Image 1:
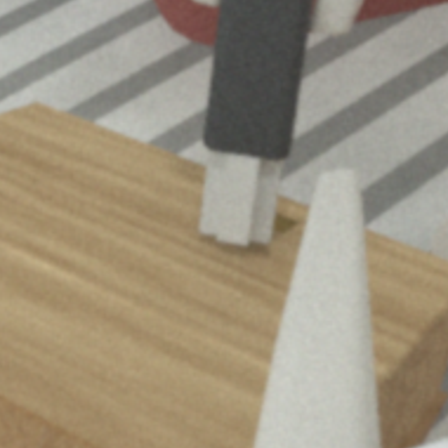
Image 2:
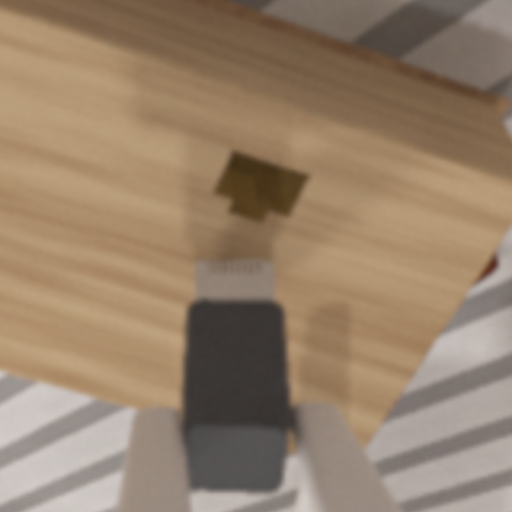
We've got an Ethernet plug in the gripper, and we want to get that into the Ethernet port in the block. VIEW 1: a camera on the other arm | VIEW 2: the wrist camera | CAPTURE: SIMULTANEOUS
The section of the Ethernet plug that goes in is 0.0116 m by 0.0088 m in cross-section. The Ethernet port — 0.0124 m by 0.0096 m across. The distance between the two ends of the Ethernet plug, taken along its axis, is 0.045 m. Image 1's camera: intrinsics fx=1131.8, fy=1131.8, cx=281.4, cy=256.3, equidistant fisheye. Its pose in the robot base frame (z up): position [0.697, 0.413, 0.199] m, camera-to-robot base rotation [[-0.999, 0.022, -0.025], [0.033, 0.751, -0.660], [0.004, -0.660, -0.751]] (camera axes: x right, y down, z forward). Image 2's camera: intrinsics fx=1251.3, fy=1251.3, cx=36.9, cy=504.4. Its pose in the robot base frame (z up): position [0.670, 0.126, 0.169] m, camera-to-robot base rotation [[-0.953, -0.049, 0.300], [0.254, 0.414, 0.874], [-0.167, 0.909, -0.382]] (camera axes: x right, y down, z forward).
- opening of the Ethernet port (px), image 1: (262, 215)
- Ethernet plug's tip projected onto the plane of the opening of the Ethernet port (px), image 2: (232, 271)
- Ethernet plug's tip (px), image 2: (233, 279)
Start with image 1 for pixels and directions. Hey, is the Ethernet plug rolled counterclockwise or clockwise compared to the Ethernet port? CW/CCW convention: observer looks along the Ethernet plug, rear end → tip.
counterclockwise
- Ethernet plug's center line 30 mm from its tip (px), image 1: (259, 57)
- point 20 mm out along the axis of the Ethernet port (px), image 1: (285, 112)
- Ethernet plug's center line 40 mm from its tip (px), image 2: (234, 436)
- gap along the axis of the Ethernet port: 2.3 mm
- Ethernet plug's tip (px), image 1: (236, 232)
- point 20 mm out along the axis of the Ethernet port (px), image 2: (275, 256)
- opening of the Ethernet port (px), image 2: (261, 184)
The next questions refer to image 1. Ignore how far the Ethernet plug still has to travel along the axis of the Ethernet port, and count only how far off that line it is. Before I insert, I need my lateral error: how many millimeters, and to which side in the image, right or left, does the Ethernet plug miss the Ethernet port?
3.8 mm, left
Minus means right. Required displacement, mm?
-3.8 mm
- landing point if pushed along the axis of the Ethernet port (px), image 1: (233, 244)
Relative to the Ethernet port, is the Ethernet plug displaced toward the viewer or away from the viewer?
Toward the viewer
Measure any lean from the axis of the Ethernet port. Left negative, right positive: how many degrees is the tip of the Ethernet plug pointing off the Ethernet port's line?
4°
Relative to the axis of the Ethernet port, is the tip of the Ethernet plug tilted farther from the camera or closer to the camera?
closer
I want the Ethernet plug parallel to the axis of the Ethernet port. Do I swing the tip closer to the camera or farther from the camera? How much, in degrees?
farther, 3°
